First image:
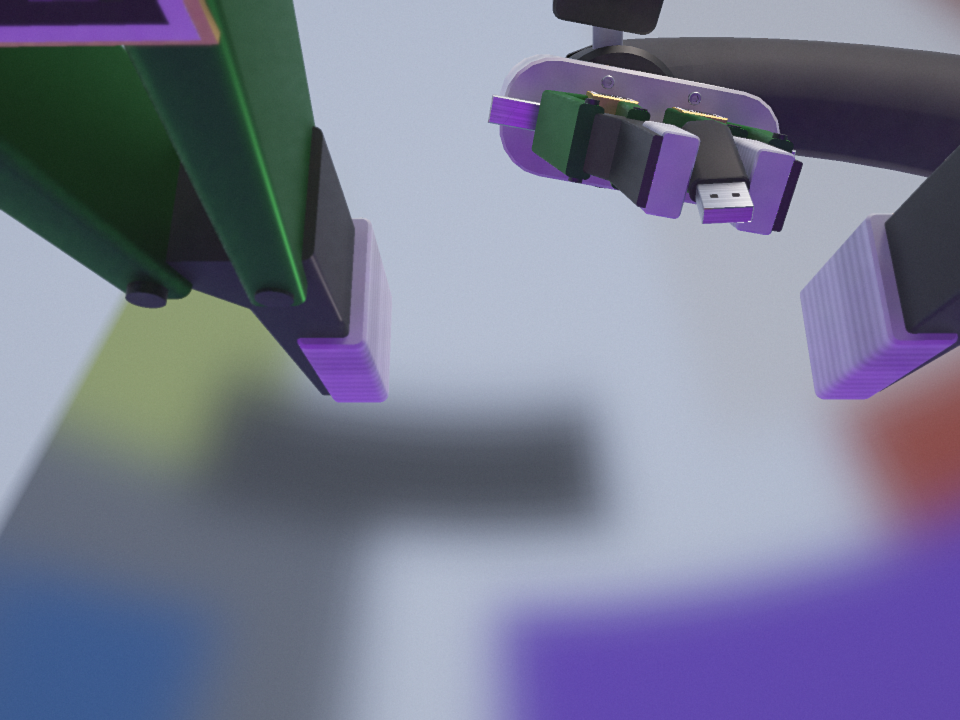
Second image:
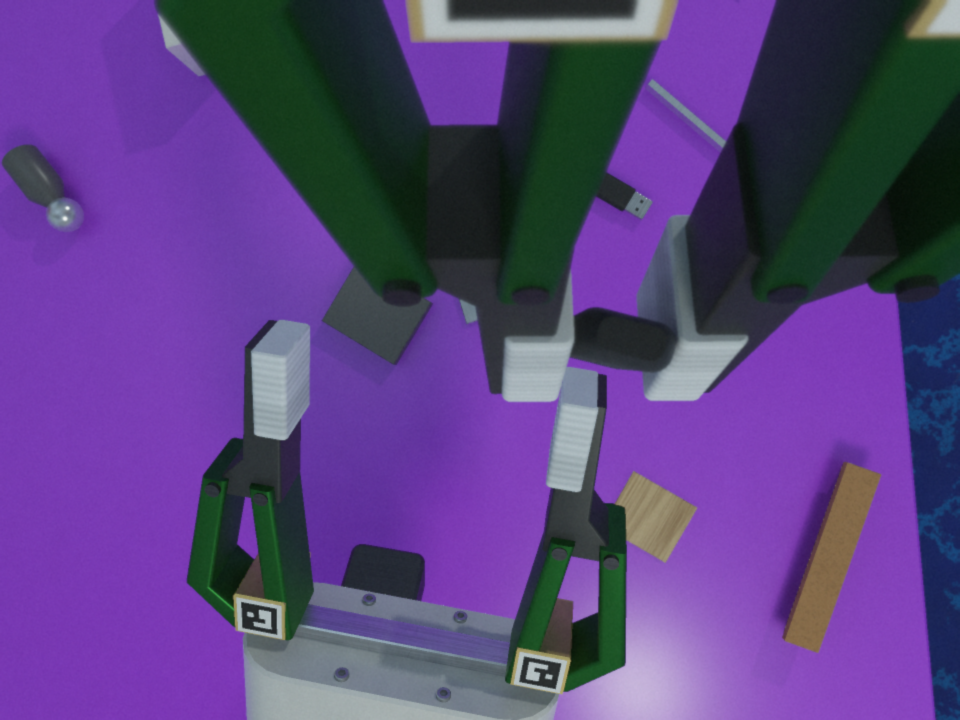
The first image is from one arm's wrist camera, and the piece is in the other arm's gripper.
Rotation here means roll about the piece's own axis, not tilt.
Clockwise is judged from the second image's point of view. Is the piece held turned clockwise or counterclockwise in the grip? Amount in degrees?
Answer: Clockwise, 14.7°
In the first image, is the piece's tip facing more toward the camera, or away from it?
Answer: Toward
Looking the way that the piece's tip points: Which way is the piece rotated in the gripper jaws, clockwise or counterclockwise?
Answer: Clockwise
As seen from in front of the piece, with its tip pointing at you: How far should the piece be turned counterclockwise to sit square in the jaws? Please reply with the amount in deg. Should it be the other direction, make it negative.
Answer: -14.7
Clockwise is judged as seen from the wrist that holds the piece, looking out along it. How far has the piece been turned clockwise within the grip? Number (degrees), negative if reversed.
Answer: 14.7
